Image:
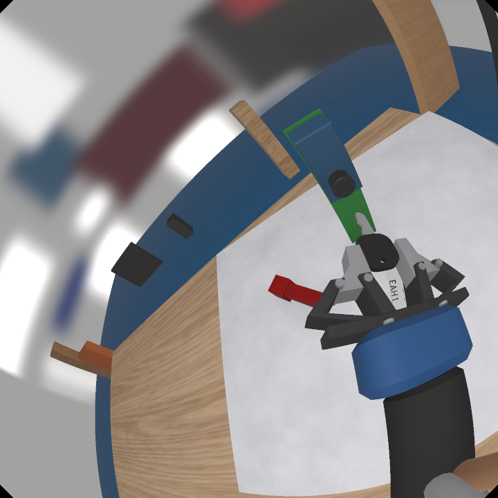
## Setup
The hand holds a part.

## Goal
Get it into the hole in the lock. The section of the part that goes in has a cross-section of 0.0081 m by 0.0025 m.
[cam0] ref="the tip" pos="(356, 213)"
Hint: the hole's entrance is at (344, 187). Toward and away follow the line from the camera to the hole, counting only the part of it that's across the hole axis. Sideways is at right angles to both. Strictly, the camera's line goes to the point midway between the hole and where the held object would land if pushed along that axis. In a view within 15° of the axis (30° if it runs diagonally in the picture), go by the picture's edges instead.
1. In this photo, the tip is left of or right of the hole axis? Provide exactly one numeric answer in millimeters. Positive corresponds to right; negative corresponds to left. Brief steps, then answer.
Tip at (356, 213), hole at (344, 187)
Gap along the axis ≈ 30.4 mm
Pushed straight in, it lands at (341, 188)
Its miss has a component of 2.7 px left
Scale that way ≈ 1.23 px/mm
Offset = 2.7 / 1.23 = 2.2 mm
Answer: -2.2
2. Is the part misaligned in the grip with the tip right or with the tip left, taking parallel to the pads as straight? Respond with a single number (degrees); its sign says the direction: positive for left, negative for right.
0
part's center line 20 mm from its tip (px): (368, 234)
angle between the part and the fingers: 0°
